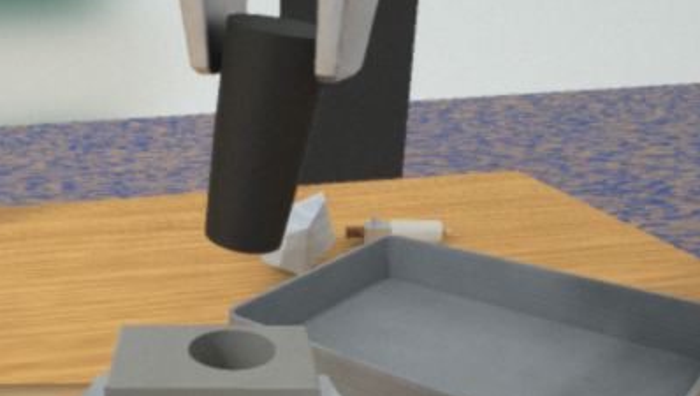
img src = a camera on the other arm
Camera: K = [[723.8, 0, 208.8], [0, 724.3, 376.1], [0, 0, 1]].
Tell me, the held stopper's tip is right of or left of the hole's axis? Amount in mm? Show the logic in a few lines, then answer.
Tip at x=243, y=236, hole at x=232, y=348
Gap along the axis ≈ 25.7 mm
Pushed straight in, it lands at x=240, y=340
Its miss has a component of 8.1 px right
Scale that way ≈ 4.22 px/mm
Offset = 8.1 / 4.22 = 1.9 mm
Answer: right, 1.9 mm
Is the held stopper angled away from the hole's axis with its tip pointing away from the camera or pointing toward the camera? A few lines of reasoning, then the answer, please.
If it were straight, the held stopper would be seen about 72° from end-on
It's seen about 67° from end-on
Its tail end leans 72 - 67 = 5° toward the camera, so its tip points away from the camera
Answer: away
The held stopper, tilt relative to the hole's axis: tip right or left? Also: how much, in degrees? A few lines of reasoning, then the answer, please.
Tip at x=243, y=236
30 mm back along its center line: x=268, y=97
If it were straight, that would be at x=247, y=93
The difference has a component of 21.4 px right
At about 4.99 px/mm, that's 21.4 / 4.99 = 4.3 mm
Its tail end leans asin(4.3 / 30) = 8° that way, so its tip points left
Answer: left, 8 degrees
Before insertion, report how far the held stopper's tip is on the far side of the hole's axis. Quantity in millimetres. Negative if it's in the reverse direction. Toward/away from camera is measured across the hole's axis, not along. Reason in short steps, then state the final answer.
Tip at x=243, y=236, hole at x=232, y=348
Gap along the axis ≈ 25.7 mm
Pushed straight in, it lands at x=240, y=340
Its miss has a component of 8.4 px away from the camera
Scale that way ≈ 1.9 px/mm
Offset = 8.4 / 1.9 = 4.4 mm
Answer: 4.4
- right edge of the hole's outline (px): x=276, y=349
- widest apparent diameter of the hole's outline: 88 px
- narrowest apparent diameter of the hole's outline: 40 px
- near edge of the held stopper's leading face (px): x=242, y=253
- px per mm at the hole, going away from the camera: 1.9
